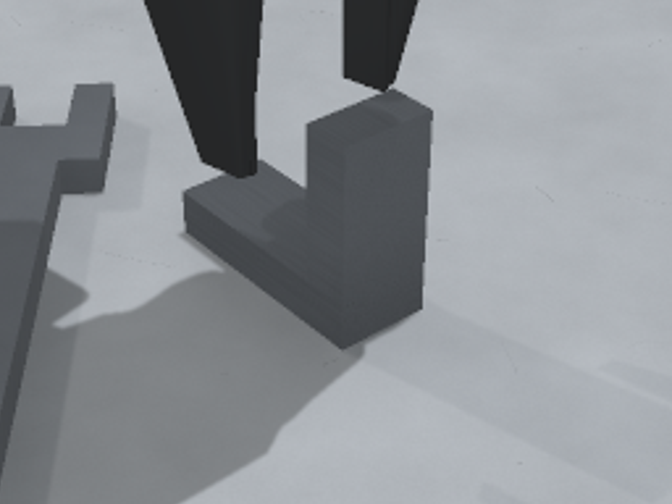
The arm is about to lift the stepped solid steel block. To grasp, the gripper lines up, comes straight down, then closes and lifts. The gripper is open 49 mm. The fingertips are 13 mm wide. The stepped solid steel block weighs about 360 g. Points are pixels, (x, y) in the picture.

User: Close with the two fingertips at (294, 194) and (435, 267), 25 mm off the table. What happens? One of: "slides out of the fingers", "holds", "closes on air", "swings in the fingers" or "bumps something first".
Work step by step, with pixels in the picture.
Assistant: Way in: clear.
The fingers overlap it by 35 mm from their tips.
Width at the pads: 15 mm
Once gripped, the pads press on it head-on.
Weight: about 360 g
Center of mass: (325, 229), 17 mm horizontally from the middle of where it's gripped
The pads can hold that.
Answer: holds
